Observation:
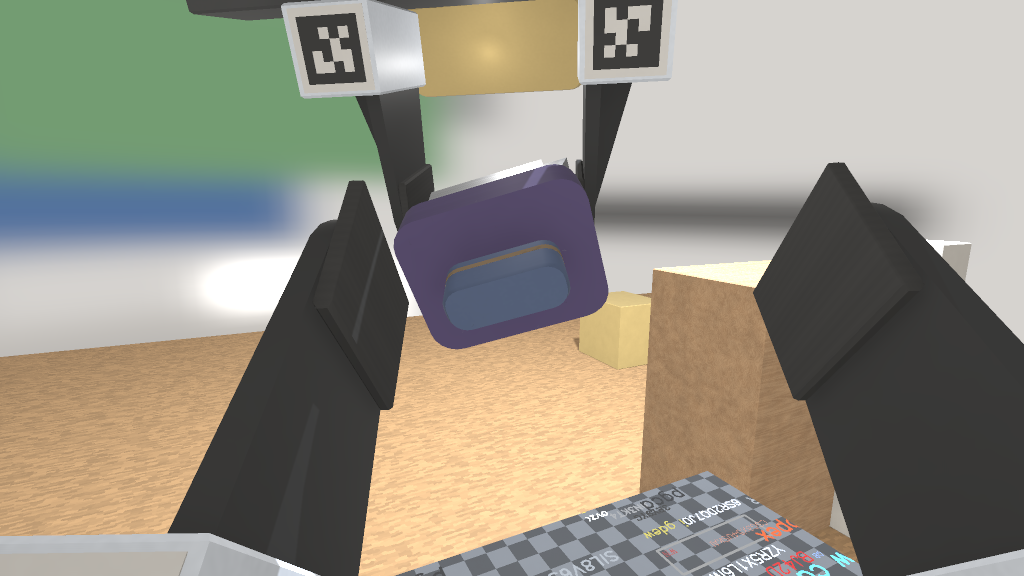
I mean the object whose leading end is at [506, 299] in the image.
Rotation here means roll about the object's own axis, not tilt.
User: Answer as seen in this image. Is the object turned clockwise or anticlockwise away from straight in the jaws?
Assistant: Anticlockwise
